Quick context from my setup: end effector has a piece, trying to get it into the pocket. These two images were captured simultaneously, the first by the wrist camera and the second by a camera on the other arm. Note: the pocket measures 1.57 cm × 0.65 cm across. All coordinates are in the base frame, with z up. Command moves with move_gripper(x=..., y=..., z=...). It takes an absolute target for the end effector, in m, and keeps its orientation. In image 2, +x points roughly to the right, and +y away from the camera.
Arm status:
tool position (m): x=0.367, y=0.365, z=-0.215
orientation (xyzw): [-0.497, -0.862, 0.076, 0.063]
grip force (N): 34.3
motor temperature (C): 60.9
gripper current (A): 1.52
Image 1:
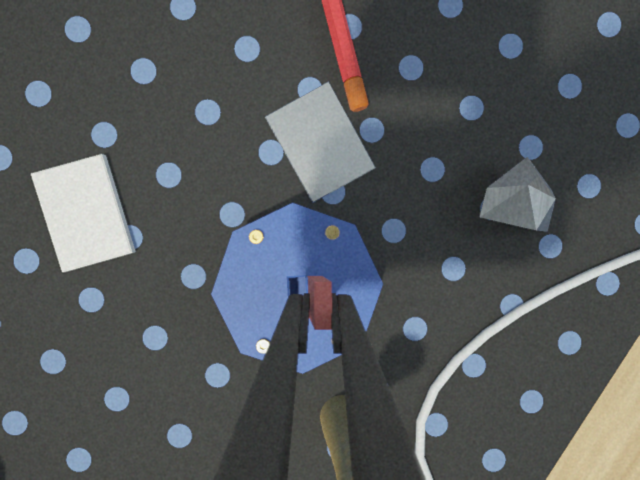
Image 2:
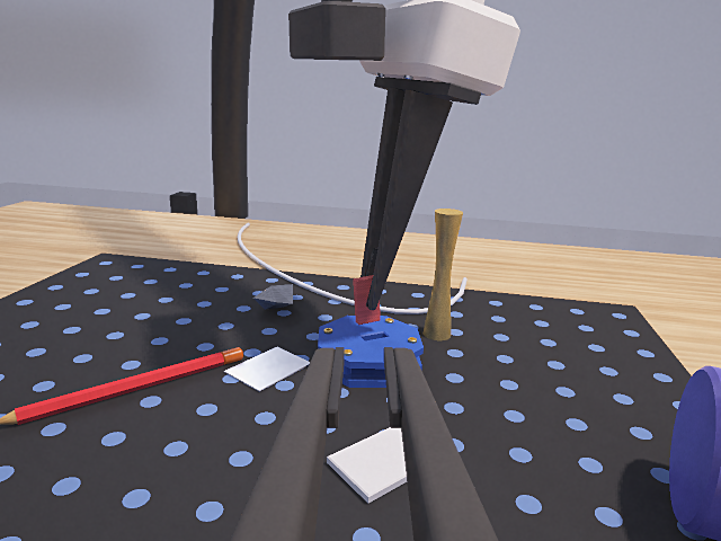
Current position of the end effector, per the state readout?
x=0.367, y=0.365, z=-0.215
